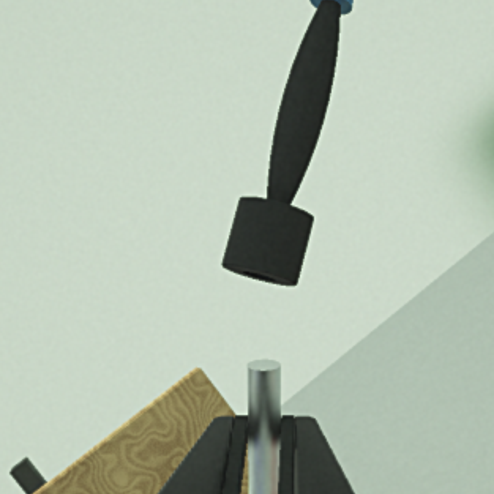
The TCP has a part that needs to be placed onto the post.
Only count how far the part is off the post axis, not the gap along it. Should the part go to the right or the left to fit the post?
It should go to the right.

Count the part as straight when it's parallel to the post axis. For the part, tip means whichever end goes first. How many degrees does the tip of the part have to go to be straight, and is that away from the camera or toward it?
20°, away from the camera

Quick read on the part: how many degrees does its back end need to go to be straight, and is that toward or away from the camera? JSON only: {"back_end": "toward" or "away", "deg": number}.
{"back_end": "toward", "deg": 20}

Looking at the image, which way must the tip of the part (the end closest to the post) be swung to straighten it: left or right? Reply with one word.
right

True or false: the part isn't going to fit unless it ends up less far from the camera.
True

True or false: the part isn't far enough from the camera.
False

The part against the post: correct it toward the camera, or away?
toward the camera
